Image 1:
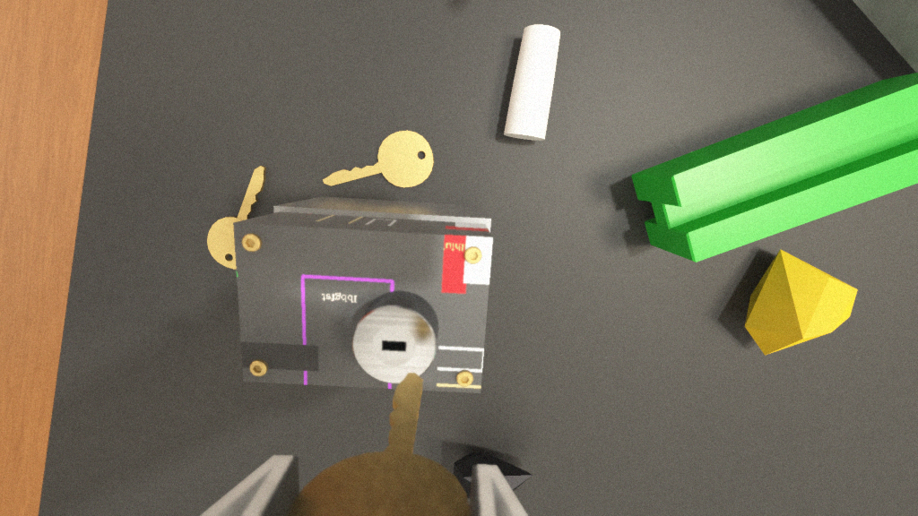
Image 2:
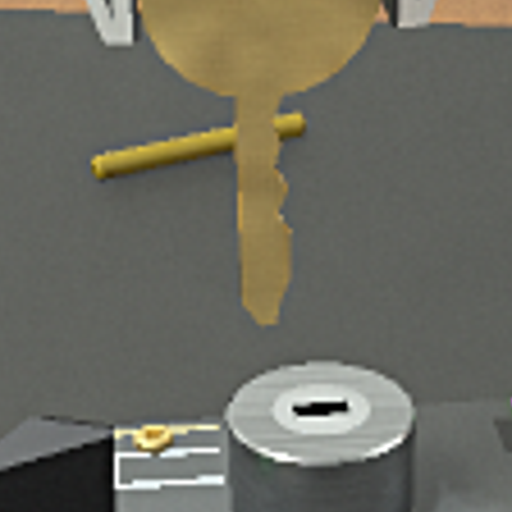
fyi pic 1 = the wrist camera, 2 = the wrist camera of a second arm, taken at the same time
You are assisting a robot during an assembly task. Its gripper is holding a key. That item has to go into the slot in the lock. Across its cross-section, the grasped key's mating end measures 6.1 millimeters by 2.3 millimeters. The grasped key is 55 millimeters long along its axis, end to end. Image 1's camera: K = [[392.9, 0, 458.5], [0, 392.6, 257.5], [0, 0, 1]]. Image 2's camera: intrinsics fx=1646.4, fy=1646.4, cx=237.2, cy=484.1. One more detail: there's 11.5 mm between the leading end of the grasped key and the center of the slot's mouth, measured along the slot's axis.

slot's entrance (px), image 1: (394, 346)
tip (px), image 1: (411, 376)
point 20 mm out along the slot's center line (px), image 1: (380, 384)
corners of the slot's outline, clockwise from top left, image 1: (381, 340), (406, 341), (406, 351), (381, 350)
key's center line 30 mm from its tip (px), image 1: (393, 463)
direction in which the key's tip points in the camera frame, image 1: [-0.01, -0.22, 0.98]
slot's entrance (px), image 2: (321, 409)
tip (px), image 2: (267, 320)
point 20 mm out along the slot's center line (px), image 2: (320, 264)
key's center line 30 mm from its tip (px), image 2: (261, 83)
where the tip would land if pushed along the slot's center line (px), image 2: (269, 401)
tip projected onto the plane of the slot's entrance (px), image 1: (416, 355)

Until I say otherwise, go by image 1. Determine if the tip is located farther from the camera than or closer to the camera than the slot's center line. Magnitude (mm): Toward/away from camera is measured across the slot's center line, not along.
farther, 1.1 mm

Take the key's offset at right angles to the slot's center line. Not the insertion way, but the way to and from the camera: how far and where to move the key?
1.1 mm closer to the camera

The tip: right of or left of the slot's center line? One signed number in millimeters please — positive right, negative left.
6.7

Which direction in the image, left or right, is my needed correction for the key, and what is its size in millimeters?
Left, 6.7 mm
